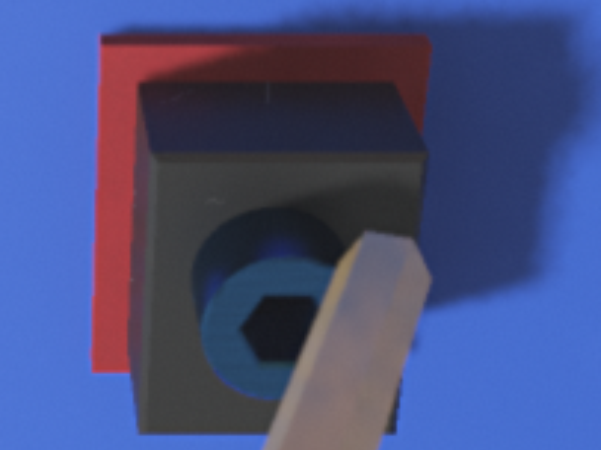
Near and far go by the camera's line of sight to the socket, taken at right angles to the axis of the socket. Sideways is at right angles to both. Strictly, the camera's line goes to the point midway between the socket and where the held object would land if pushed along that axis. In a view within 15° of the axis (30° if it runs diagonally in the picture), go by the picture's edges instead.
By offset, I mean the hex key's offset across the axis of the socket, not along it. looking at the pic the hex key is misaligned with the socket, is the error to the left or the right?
to the right
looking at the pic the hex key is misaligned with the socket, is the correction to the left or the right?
to the left
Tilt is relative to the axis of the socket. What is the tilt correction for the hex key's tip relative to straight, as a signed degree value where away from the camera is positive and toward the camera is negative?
-8°
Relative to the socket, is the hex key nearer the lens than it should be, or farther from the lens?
Nearer
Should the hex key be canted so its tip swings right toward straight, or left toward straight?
Left
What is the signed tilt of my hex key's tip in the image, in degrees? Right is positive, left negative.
19°
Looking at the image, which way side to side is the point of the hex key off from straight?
Right
